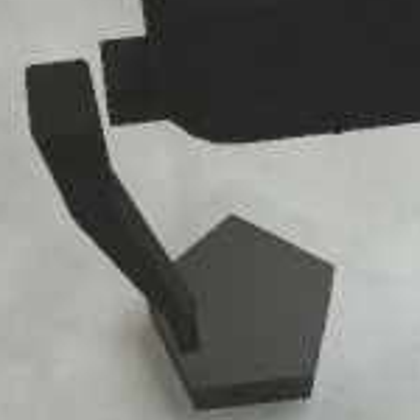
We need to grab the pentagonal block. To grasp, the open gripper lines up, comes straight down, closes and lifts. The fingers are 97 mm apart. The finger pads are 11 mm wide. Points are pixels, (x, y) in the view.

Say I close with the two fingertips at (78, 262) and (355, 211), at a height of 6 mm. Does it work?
No.
